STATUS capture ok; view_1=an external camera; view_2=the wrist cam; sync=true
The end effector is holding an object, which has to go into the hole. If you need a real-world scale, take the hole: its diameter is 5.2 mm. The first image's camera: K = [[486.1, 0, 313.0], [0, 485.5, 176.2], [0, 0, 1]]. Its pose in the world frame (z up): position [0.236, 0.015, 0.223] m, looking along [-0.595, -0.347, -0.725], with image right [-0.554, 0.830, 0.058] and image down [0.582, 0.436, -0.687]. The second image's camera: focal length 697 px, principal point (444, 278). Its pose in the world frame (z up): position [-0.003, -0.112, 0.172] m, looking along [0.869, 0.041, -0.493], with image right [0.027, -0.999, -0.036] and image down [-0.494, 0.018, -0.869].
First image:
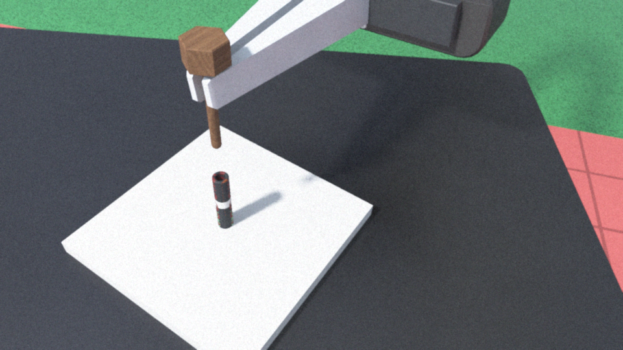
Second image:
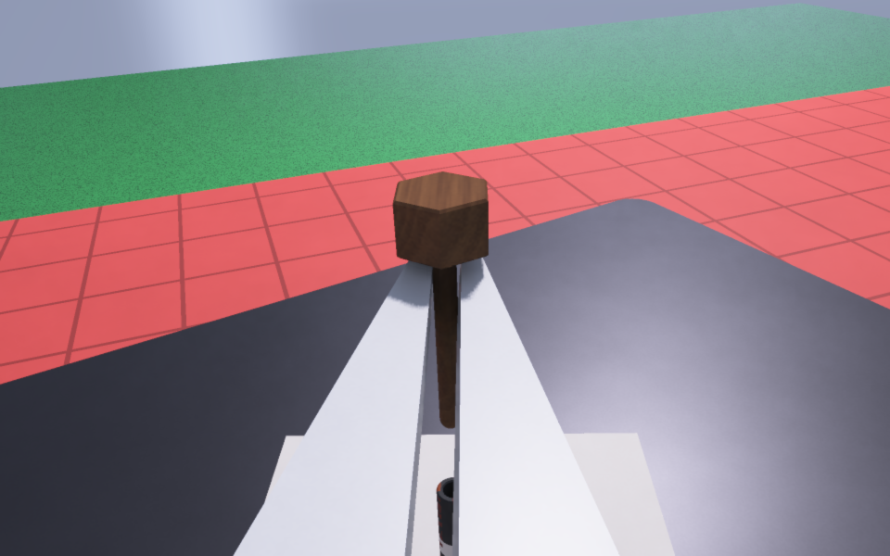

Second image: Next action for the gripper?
It's lined up and straight, so guide it straight in.
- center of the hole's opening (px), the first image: (220, 176)
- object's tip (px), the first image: (216, 147)
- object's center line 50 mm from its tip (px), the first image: (205, 54)
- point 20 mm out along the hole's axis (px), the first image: (216, 147)
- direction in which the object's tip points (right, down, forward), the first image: [-0.06, 0.69, 0.72]
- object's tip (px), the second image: (450, 425)
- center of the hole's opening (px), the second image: (453, 488)
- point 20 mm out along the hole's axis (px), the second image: (451, 425)
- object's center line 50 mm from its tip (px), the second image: (442, 225)
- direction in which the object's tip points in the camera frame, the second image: [0.04, 0.87, 0.49]
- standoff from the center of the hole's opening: 19.8 mm
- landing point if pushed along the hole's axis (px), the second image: (453, 488)
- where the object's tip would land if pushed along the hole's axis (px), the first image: (220, 176)
